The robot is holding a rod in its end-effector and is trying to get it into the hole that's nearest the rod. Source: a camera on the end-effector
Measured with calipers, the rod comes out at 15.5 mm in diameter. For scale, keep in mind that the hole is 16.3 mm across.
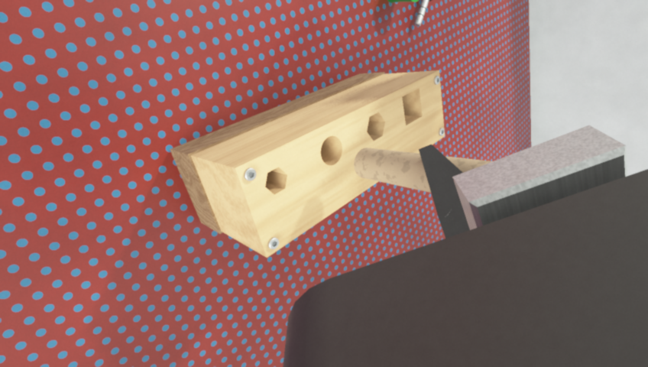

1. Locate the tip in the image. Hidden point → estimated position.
(363, 162)
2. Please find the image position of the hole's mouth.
(331, 150)
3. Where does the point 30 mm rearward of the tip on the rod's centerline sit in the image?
(407, 169)
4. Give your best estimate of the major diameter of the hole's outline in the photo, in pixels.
30 px
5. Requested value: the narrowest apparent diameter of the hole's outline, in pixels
21 px
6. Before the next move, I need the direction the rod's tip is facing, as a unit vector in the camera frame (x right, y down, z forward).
[-0.57, -0.15, 0.81]
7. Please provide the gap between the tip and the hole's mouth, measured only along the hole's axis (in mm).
20.8 mm
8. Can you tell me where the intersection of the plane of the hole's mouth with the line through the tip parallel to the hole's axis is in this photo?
(335, 157)
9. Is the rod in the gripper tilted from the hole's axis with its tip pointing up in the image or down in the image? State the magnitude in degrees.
0°
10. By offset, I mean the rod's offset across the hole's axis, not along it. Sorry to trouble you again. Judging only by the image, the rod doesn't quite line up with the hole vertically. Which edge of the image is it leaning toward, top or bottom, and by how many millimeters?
Bottom, 3.5 mm
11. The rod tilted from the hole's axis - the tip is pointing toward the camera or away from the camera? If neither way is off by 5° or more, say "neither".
Away
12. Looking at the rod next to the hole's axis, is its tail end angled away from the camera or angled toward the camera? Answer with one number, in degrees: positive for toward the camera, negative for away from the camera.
+7
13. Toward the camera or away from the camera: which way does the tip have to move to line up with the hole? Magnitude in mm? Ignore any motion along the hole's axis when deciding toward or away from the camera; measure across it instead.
Toward, 3.3 mm
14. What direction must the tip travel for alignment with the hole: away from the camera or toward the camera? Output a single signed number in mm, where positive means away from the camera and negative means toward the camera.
-3.3
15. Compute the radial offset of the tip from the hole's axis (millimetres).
4.8 mm
